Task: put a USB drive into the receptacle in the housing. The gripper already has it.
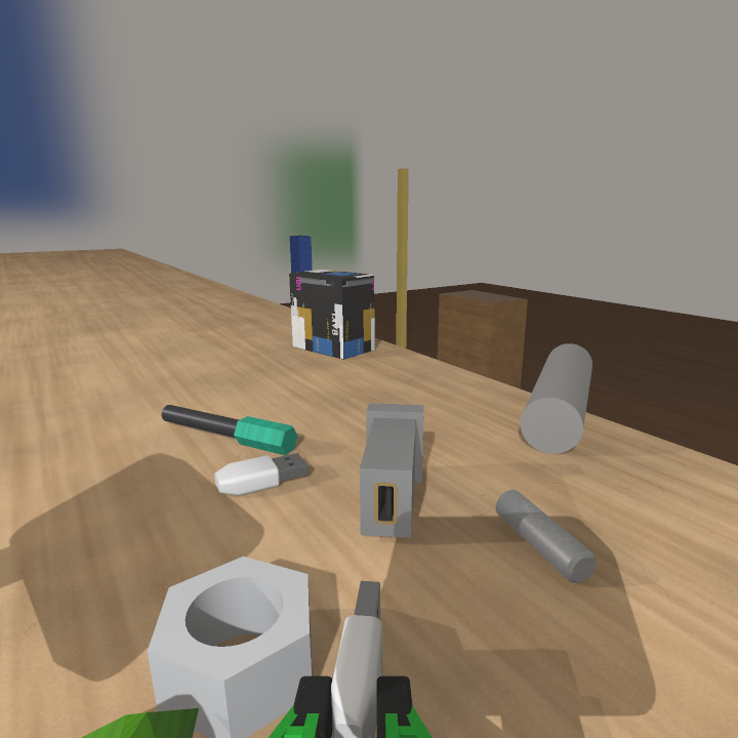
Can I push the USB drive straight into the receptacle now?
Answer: Yes. It's lined up and straight, so guide it straight in.
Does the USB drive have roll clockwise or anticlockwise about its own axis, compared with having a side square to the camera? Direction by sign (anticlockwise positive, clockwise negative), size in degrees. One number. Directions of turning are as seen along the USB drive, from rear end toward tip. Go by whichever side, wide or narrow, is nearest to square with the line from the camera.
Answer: 8
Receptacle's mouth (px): (385, 503)
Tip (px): (370, 602)
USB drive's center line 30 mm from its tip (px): (351, 724)
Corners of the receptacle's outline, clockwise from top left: (377, 485), (393, 486), (393, 521), (378, 520)
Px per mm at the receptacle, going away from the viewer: 2.9
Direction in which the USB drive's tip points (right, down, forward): [0.10, -0.30, 0.95]
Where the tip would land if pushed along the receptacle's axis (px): (385, 503)
